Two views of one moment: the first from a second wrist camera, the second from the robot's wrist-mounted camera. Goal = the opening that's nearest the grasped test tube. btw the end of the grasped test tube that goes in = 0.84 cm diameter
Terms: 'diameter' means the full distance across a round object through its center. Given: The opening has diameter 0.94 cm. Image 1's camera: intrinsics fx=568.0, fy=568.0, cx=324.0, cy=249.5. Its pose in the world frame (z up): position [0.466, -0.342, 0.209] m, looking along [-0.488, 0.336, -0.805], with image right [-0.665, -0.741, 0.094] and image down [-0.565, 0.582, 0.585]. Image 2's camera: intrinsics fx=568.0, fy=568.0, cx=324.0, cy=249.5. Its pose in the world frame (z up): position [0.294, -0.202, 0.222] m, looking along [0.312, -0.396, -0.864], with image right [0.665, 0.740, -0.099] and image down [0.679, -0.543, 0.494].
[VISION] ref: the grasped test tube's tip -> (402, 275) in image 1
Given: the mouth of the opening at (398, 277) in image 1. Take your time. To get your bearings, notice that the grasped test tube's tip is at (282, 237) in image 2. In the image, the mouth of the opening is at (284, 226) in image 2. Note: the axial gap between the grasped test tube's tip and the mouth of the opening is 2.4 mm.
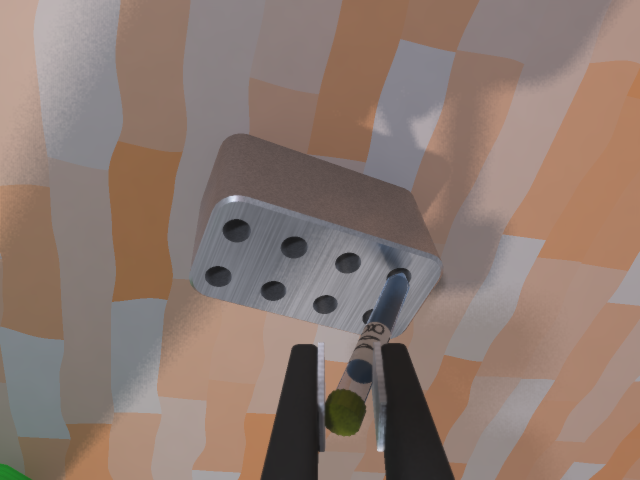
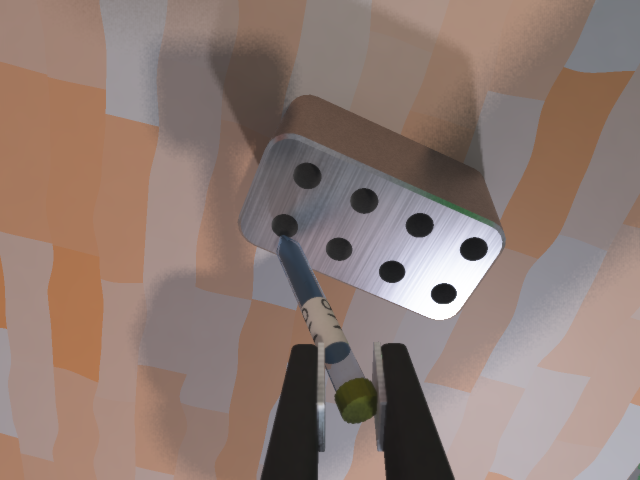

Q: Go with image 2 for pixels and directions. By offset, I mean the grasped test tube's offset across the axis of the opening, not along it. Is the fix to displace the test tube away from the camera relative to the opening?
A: No
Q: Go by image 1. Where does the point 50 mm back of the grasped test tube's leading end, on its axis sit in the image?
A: (366, 359)
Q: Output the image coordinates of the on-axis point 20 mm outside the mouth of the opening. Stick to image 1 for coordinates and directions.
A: (410, 314)
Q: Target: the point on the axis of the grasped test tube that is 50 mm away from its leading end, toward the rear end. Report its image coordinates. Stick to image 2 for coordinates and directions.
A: (329, 338)
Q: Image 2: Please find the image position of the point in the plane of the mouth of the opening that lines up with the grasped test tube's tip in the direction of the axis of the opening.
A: (283, 234)
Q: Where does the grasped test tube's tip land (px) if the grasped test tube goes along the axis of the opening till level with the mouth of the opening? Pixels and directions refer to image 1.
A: (400, 271)
